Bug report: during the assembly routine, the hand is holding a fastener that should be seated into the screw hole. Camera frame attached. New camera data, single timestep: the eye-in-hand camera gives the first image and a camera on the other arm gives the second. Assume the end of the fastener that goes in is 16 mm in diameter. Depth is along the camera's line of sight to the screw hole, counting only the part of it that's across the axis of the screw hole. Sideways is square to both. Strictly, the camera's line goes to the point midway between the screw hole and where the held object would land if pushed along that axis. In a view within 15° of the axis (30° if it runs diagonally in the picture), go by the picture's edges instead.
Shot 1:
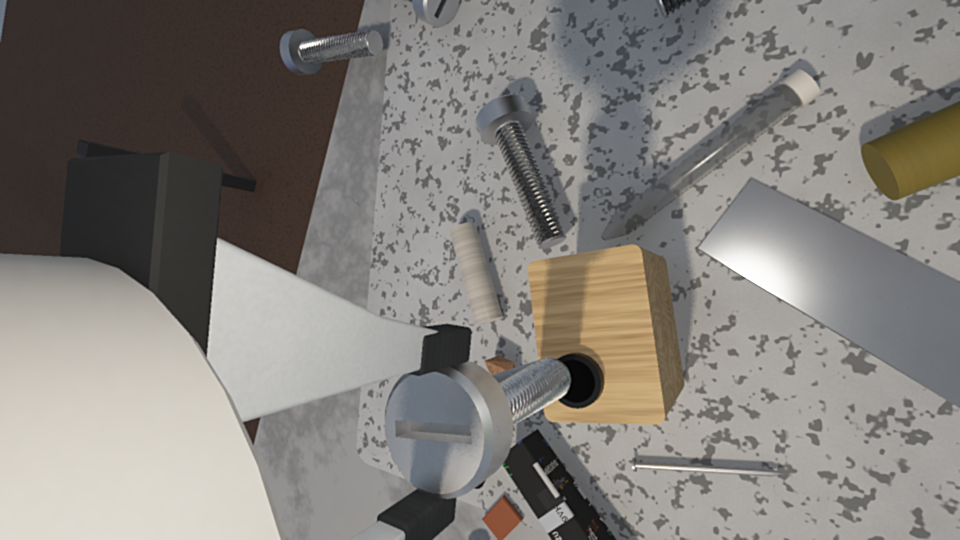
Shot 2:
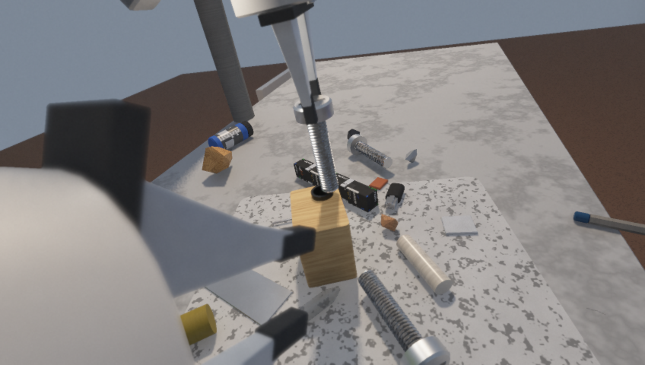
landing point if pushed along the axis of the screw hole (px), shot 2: (330, 189)
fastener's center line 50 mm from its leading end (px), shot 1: (493, 403)
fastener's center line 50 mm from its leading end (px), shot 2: (319, 138)
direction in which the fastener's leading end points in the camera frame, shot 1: [0.48, 0.05, 0.87]
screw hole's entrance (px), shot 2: (321, 190)
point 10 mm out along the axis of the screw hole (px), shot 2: (319, 181)
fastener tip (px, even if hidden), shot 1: (551, 377)
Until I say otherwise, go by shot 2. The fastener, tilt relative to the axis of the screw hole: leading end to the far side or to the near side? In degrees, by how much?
far side, 1 deg
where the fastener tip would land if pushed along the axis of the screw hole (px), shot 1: (553, 377)
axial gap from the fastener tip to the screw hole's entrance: 2 mm
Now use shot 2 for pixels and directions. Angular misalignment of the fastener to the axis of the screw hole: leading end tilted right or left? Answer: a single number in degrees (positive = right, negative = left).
1
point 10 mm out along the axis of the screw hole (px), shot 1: (565, 385)
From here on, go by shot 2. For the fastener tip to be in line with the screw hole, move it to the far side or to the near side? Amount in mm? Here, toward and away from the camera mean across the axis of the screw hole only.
far side, 1 mm
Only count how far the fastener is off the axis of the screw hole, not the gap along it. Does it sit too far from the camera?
No.
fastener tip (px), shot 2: (330, 187)
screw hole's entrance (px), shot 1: (573, 381)
